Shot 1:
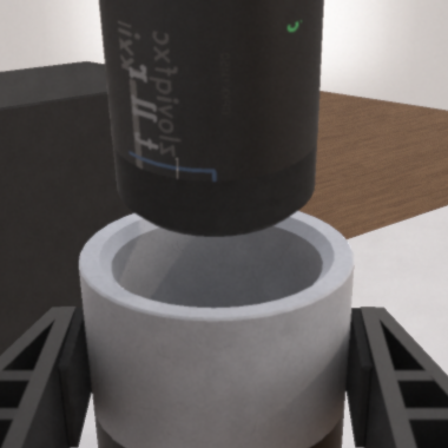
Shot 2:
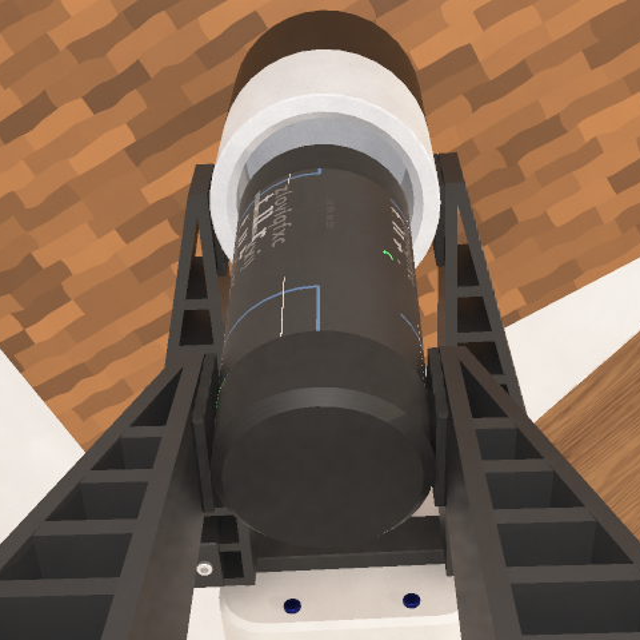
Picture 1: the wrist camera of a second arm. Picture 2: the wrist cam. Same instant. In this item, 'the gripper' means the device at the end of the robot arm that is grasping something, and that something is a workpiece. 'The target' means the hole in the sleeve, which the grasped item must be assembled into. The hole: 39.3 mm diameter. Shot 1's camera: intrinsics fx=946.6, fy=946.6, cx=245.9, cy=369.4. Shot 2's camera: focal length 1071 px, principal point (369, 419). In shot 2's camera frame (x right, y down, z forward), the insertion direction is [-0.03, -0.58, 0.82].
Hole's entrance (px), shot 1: (217, 251)
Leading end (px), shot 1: (216, 190)
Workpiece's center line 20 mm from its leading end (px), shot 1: (214, 85)
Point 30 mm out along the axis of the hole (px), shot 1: (214, 89)
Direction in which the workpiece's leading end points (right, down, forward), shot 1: [0.00, 0.77, 0.64]
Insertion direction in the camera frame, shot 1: [0.00, 0.85, 0.53]
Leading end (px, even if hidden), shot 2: (324, 216)
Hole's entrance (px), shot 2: (325, 208)
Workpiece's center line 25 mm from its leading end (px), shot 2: (323, 286)
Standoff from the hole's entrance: 0.0108 m
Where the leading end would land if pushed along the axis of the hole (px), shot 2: (324, 195)
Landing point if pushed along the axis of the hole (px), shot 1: (217, 245)
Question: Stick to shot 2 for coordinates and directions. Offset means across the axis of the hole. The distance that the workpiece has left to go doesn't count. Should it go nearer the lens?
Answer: No
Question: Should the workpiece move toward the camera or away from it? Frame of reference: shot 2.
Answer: away
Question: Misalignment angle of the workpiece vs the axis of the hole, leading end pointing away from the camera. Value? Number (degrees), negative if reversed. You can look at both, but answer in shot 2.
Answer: -7.3
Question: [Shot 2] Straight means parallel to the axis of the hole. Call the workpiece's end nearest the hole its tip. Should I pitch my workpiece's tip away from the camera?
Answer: Yes.
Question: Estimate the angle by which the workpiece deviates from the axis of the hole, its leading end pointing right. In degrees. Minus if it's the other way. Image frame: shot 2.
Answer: -0.5
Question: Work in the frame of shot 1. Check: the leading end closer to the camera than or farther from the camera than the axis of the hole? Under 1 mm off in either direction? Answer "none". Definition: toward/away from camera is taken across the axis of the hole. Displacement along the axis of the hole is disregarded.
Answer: Farther
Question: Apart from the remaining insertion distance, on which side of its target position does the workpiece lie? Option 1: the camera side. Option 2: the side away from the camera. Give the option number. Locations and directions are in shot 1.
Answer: 2
